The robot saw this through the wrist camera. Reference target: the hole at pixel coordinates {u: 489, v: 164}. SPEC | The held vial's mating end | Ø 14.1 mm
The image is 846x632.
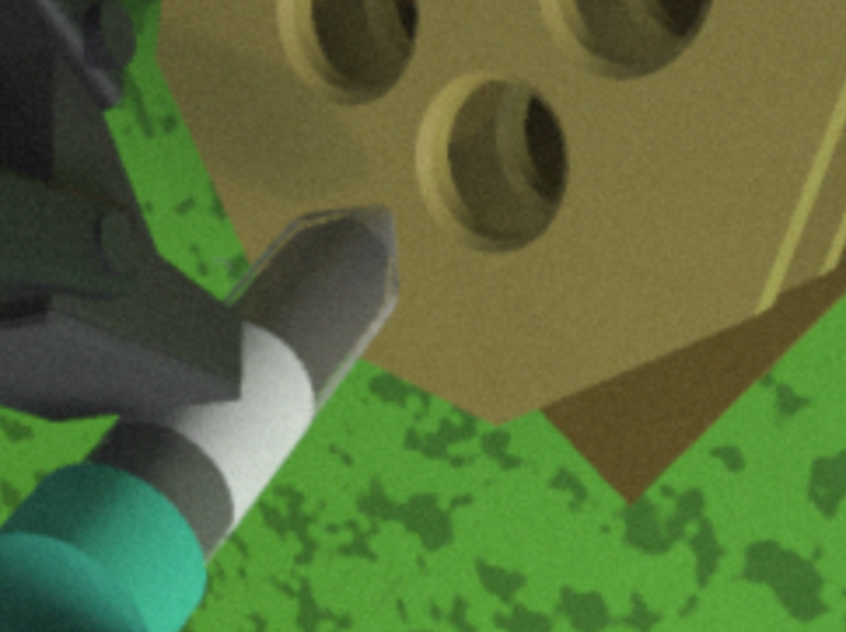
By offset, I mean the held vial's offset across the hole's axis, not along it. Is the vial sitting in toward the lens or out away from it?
out
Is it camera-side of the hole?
No.
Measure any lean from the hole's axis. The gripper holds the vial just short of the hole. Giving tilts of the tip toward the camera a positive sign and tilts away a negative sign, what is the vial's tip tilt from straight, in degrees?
-6.1°
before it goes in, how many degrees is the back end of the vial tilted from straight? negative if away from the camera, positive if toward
+6.1°
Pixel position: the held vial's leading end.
(379, 219)
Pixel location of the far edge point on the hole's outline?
(429, 186)
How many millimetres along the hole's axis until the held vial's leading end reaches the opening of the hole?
9.1 mm
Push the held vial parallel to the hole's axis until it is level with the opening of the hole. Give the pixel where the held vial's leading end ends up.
(424, 202)
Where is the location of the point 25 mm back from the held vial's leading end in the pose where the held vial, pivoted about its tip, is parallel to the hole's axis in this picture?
(237, 272)
